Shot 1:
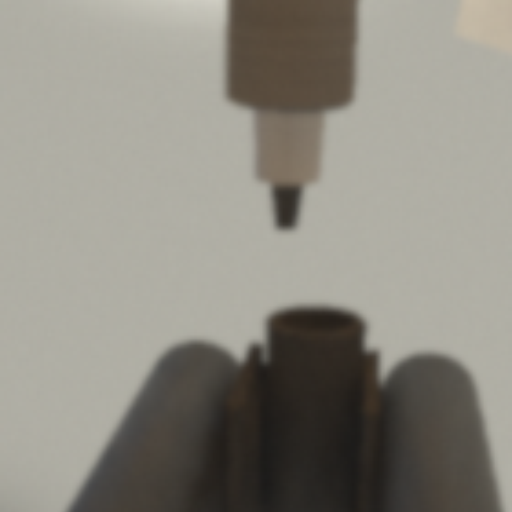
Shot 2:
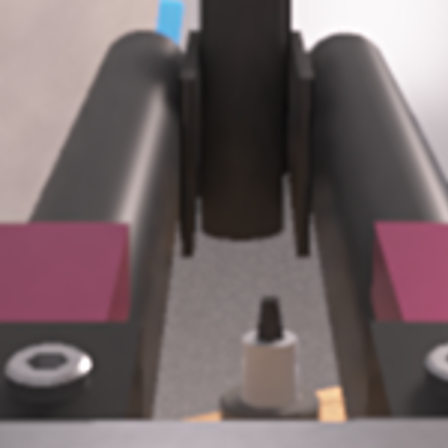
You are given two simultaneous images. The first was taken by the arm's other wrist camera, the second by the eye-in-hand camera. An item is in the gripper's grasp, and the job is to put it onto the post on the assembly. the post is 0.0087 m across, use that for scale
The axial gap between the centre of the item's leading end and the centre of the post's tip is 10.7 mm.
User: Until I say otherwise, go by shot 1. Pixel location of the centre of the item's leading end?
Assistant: (316, 319)
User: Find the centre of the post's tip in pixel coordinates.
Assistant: (286, 227)
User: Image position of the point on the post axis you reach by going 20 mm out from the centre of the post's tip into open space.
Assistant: (282, 385)
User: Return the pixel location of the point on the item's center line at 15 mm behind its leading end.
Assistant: (313, 436)
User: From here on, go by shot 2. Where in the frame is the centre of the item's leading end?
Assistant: (242, 230)
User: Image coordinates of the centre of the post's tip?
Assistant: (270, 298)
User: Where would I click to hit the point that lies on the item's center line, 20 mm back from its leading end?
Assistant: (241, 93)
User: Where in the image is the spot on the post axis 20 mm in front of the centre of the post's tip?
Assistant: (269, 164)
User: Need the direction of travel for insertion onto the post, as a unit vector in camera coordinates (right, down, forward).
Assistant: [0.00, 0.99, 0.13]
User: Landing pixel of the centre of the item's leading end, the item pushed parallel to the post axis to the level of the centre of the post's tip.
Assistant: (242, 302)
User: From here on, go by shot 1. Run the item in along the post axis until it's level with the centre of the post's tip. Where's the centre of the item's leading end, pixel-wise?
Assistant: (318, 232)
